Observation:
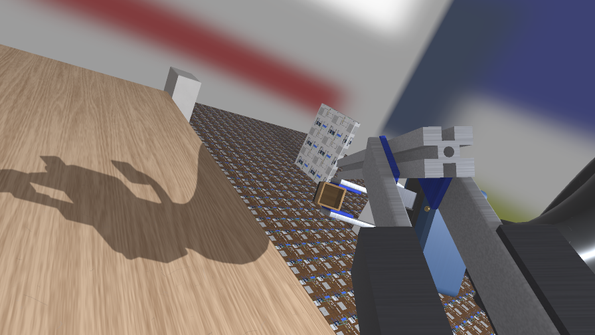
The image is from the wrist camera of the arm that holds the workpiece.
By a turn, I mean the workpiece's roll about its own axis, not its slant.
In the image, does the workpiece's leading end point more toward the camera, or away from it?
Away
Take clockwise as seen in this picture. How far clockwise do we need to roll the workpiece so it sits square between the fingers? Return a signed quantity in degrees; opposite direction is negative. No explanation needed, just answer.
0
